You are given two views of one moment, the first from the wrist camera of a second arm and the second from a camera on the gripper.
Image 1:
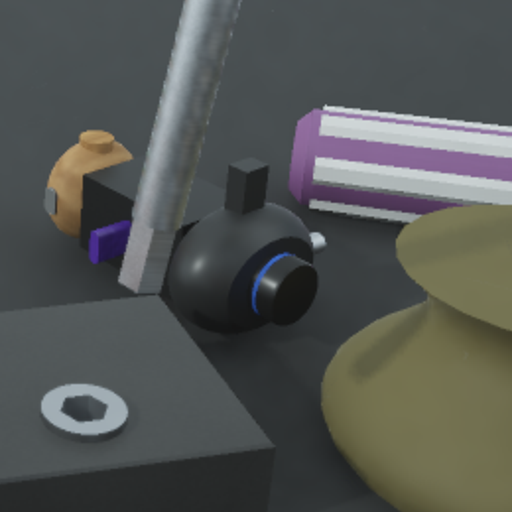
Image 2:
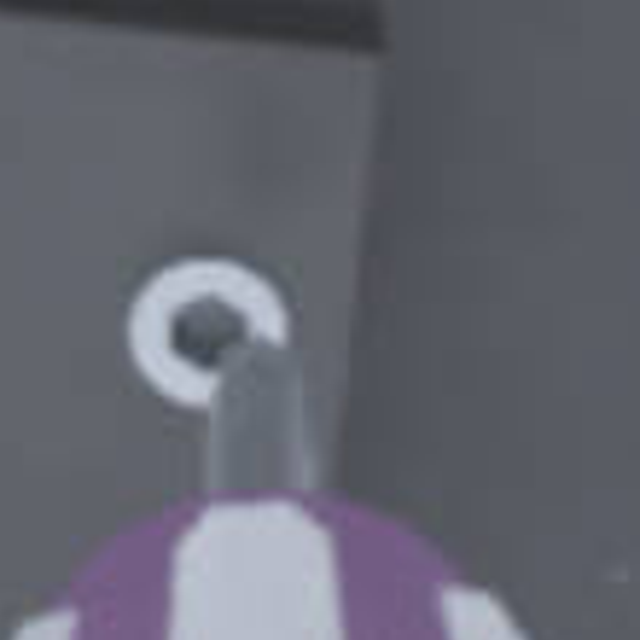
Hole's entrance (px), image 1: [84, 408]
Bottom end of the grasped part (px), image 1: [139, 284]
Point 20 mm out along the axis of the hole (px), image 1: [91, 289]
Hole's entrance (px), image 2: [208, 334]
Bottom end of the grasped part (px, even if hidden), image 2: [257, 375]
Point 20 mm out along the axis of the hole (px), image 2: [198, 427]
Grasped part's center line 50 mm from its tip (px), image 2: [263, 570]
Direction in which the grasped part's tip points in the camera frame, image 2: [-0.06, 0.05, 1.00]
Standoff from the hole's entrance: 22.4 mm
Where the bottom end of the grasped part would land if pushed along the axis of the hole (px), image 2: [263, 274]
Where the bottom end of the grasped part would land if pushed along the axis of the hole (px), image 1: [129, 419]
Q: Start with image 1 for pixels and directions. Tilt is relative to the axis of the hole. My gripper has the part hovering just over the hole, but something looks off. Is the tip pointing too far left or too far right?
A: Too far left.
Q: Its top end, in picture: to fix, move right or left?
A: left
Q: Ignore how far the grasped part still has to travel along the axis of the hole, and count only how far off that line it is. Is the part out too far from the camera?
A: No
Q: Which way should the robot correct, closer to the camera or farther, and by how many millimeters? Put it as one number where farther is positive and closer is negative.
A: +1.5 mm
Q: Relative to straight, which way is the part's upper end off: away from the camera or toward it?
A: Its upper end is off away from the camera.
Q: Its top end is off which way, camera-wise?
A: Away from the camera.
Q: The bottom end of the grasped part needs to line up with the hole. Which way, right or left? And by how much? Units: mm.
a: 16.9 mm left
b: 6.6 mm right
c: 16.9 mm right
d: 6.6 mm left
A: d
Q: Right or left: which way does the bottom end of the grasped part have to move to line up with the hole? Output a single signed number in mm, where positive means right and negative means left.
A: -6.6
